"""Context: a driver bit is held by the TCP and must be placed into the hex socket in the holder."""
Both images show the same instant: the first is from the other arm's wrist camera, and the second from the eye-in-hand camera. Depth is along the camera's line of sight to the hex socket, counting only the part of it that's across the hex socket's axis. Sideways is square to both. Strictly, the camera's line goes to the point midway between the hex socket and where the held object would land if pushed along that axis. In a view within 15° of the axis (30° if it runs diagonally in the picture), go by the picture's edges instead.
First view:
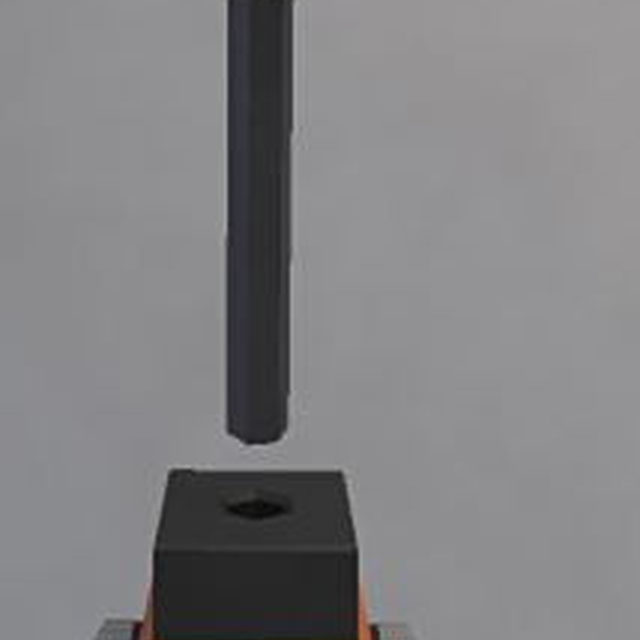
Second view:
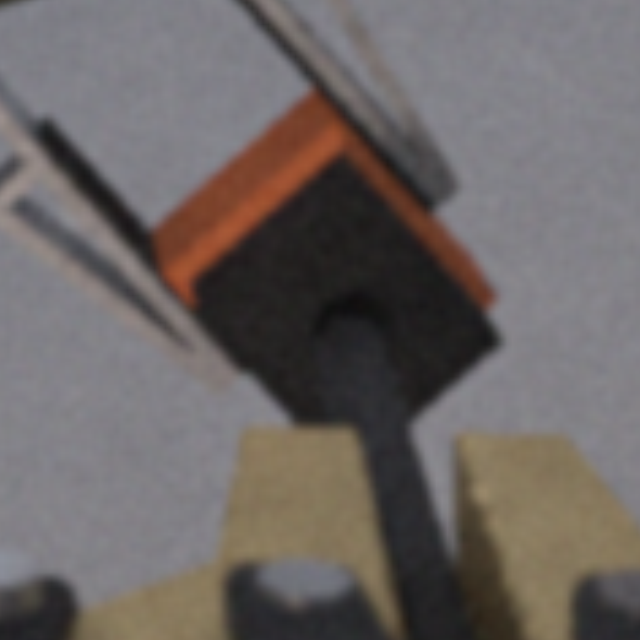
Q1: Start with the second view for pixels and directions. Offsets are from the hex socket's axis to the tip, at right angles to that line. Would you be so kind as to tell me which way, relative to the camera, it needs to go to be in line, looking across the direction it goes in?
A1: Away from the camera
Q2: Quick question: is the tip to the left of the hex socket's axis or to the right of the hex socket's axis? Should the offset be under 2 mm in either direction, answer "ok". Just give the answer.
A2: ok
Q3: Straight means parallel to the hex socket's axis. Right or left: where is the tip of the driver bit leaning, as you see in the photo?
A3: right
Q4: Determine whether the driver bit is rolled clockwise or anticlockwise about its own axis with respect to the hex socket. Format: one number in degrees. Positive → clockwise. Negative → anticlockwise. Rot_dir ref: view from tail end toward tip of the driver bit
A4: 19.2
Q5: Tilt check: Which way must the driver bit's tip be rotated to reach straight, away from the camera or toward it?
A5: The tip must be rotated 8.4° toward the camera.
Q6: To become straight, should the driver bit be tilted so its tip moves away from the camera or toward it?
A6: It should be tilted so its tip moves toward the camera.
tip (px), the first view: (257, 432)
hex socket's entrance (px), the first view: (256, 504)
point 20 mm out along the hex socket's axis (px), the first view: (257, 300)
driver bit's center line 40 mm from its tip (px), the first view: (260, 28)
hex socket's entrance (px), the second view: (352, 332)
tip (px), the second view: (350, 349)
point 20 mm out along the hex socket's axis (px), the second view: (399, 435)
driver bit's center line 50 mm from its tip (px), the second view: (415, 598)
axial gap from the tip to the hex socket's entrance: 8 mm
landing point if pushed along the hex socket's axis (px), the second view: (334, 312)
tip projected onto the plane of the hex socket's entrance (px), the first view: (256, 513)
